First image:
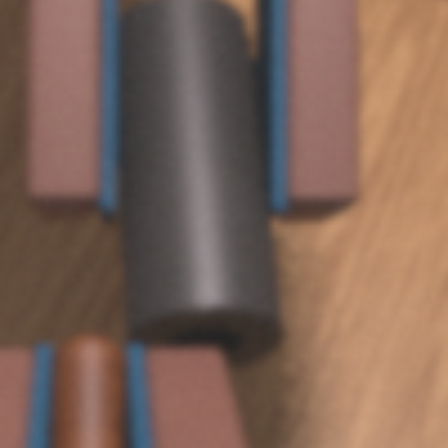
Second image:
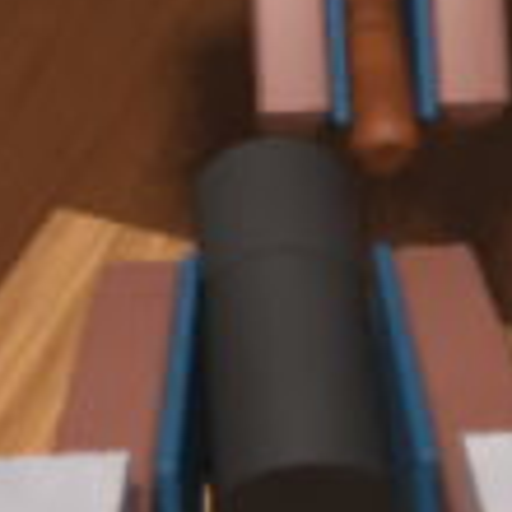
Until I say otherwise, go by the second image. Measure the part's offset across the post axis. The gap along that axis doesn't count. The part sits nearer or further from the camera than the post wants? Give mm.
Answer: Further, 3 mm.

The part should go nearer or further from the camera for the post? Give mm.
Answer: Nearer, 3 mm.

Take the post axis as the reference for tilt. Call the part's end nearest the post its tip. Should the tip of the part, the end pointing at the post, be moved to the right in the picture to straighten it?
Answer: Yes

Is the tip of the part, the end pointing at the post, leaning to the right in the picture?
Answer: No

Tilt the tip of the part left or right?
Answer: Right

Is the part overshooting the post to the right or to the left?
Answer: left

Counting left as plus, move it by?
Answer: -13 mm
